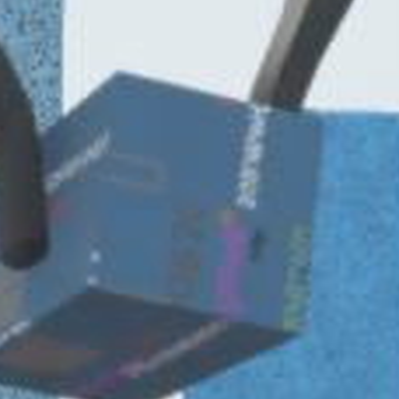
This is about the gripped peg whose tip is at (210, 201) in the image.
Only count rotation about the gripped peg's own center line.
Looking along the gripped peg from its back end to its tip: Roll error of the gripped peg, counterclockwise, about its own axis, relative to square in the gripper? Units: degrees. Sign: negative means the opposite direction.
13

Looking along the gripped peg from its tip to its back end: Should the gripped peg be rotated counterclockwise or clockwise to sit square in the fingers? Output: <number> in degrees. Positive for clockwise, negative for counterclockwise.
-13
